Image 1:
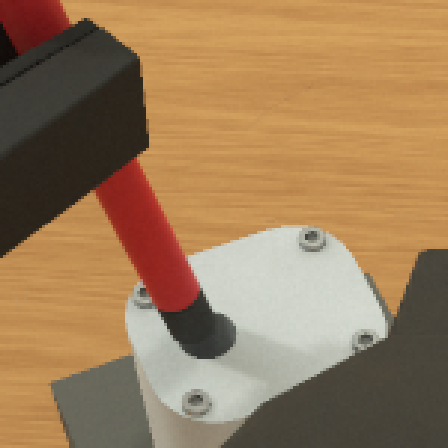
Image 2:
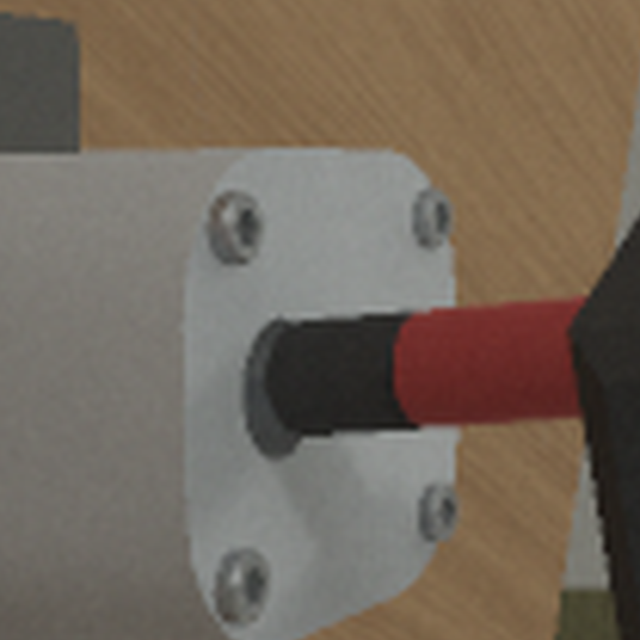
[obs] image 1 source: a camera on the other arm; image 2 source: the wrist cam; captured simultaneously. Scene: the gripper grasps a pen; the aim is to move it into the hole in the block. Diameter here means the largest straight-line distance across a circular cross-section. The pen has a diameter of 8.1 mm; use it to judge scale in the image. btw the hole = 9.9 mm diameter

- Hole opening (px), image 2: [279, 389]
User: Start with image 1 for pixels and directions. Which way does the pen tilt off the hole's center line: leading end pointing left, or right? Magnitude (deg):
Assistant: Right, 11°
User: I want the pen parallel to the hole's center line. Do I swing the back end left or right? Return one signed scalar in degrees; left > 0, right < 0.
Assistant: -11
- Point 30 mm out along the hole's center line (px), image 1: [189, 224]
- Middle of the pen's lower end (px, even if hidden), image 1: [194, 328]
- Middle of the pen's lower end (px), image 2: [294, 379]
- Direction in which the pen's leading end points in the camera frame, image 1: [0.15, 0.48, 0.87]
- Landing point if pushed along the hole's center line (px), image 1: [195, 334]
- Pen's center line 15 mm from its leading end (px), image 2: [482, 364]
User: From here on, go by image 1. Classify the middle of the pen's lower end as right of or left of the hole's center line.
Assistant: Left
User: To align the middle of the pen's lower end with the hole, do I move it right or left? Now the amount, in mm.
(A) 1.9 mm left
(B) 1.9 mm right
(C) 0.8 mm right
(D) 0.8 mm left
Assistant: B
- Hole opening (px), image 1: [207, 335]
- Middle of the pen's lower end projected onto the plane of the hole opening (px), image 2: [266, 379]
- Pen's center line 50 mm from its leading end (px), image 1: [94, 133]
